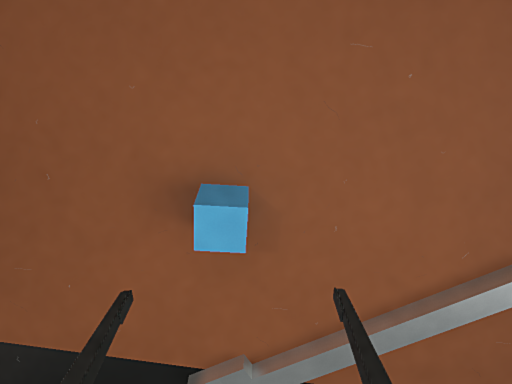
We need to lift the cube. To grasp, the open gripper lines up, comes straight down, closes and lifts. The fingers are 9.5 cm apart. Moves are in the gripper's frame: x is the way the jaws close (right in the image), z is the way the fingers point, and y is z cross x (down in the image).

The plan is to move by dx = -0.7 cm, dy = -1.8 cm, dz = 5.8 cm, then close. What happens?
It's held firmly, and lifts cleanly.
